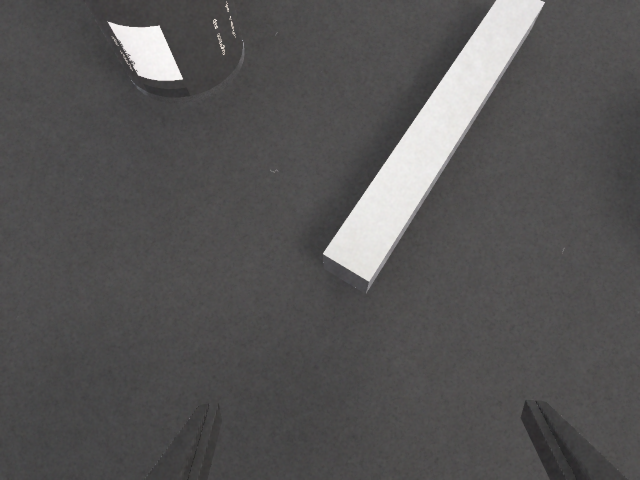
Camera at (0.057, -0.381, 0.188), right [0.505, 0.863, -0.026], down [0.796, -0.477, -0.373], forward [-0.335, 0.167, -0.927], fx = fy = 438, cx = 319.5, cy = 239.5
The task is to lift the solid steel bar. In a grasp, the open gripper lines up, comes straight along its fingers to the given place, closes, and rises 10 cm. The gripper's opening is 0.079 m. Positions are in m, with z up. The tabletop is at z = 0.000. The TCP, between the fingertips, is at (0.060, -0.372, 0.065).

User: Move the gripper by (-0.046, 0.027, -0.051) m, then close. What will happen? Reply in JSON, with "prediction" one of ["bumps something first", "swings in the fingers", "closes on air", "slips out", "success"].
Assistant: {"prediction": "slips out"}
